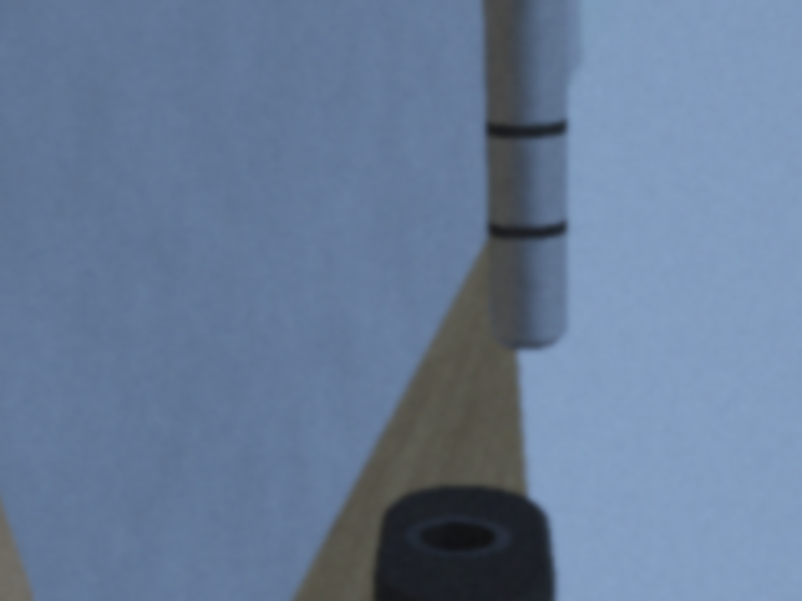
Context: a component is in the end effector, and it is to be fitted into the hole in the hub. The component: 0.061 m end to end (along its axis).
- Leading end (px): (528, 342)
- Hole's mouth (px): (457, 537)
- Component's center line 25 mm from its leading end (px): (525, 12)
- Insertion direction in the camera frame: [-0.01, 0.89, 0.45]
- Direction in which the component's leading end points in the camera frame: [0.04, 0.88, 0.47]
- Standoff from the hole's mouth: 17.3 mm
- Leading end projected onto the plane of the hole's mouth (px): (521, 539)
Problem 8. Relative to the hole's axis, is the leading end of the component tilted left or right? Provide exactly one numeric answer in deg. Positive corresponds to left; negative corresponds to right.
-3
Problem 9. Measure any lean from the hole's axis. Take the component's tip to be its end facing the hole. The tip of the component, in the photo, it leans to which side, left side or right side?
right
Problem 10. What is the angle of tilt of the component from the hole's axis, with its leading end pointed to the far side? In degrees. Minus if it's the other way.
1
